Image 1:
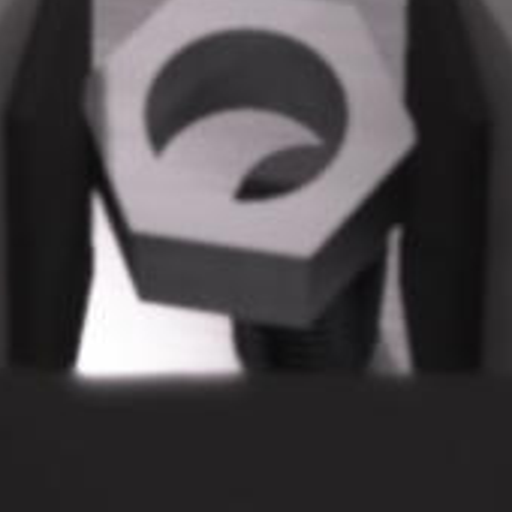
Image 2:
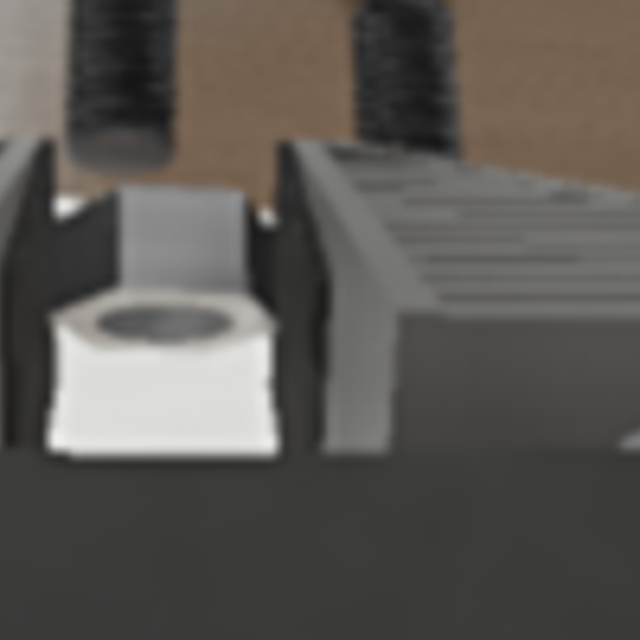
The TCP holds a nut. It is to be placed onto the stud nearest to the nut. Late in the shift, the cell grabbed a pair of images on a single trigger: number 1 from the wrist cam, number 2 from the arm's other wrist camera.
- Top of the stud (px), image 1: [311, 210]
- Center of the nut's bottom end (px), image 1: [246, 192]
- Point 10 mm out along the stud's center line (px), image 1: [318, 96]
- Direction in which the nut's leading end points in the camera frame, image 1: [-0.01, 0.58, 0.81]
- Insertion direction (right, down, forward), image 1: [-0.02, 0.59, 0.81]
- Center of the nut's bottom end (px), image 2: [165, 223]
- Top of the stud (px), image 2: [119, 156]
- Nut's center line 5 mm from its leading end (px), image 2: [165, 297]
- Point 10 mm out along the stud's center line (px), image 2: [116, 298]
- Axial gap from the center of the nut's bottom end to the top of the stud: 5.6 mm
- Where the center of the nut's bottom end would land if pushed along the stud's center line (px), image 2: [166, 142]
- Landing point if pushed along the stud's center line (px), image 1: [245, 253]
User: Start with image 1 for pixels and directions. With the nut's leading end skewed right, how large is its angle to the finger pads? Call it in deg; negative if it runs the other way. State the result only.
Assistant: 0
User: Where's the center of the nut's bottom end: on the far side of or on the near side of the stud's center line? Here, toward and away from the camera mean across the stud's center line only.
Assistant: Near side
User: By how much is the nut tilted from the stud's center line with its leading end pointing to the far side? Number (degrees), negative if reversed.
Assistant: 0
